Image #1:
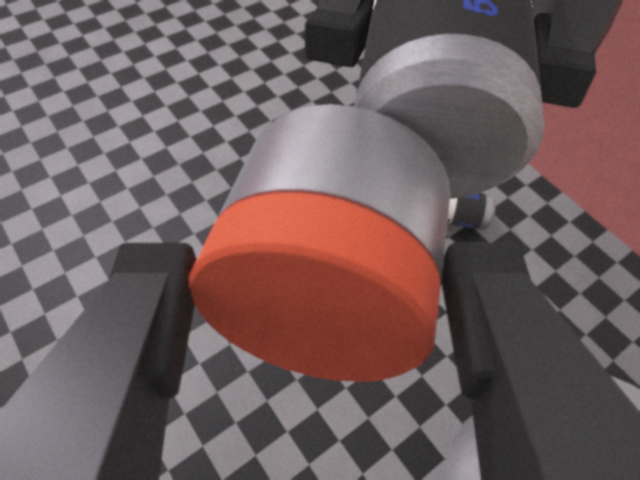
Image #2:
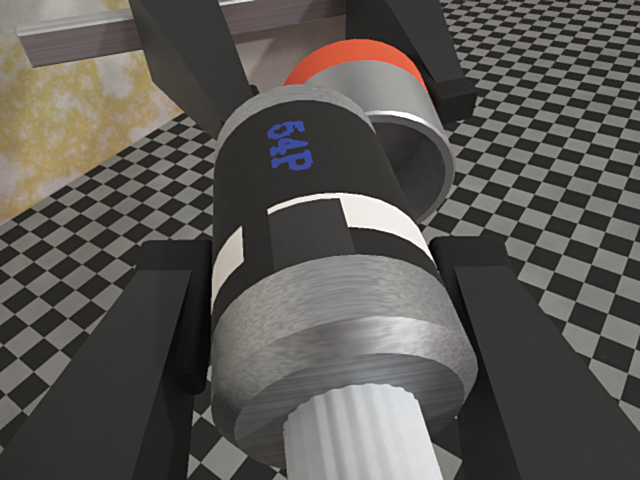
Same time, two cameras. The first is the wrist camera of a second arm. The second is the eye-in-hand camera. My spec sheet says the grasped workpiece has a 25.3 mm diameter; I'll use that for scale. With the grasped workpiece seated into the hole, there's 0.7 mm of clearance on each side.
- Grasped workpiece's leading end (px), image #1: x=441, y=149
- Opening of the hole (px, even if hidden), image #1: x=346, y=188
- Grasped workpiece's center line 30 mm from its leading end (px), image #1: x=448, y=18
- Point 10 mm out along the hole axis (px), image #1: x=359, y=145
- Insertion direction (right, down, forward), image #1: [-0.24, 0.76, -0.60]
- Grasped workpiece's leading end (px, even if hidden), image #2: x=296, y=154
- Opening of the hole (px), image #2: x=368, y=186
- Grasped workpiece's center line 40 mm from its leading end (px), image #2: x=342, y=376
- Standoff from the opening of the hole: 1.3 mm
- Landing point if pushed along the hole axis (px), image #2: x=295, y=149
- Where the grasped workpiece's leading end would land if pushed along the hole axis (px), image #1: x=440, y=155
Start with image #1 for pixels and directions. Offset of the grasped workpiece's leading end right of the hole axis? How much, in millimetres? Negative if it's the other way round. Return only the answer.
11.9
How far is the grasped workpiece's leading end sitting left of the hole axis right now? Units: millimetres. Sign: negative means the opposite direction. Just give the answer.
-11.9
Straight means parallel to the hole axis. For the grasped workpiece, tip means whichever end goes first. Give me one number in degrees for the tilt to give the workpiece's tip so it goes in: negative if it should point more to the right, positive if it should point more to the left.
+3.9°
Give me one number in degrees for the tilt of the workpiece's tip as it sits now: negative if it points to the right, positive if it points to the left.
-3.9°
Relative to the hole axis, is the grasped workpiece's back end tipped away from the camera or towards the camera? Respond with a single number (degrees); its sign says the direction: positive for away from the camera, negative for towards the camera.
-5.1
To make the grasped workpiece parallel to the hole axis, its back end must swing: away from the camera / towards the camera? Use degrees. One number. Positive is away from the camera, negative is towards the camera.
5.1
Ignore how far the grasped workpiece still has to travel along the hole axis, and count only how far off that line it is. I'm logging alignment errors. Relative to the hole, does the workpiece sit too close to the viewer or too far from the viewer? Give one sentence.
It sits too close to the viewer.
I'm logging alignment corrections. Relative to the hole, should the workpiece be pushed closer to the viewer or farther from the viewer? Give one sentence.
It should be pushed farther from the viewer.
